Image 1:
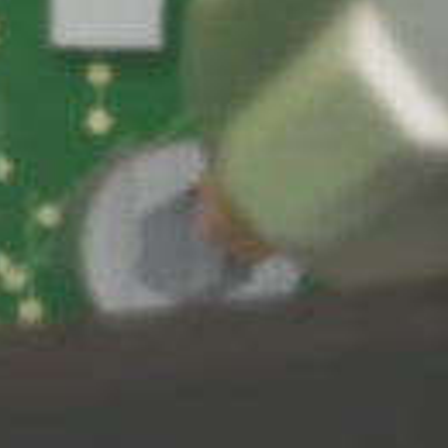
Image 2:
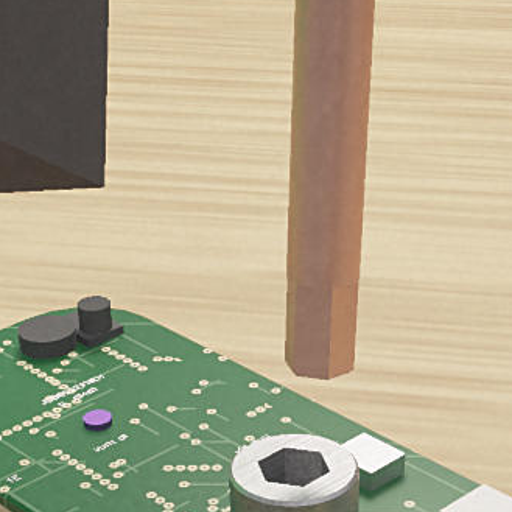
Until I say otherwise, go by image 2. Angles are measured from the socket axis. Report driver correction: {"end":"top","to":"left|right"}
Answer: {"end":"top","to":"left"}
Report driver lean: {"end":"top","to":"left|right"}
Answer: {"end":"top","to":"right"}
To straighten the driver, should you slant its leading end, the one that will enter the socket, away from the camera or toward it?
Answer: away
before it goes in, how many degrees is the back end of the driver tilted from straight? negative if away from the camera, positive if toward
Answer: -8°
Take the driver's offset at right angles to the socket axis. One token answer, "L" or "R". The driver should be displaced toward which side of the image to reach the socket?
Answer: L
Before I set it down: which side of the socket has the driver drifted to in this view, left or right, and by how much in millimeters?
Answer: Right, 2.8 millimeters
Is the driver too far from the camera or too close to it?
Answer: Too far from the camera, by 1.1 mm.
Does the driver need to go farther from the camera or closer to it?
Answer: Closer to the camera, by 1.1 mm.
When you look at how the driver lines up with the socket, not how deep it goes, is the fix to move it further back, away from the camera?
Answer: No
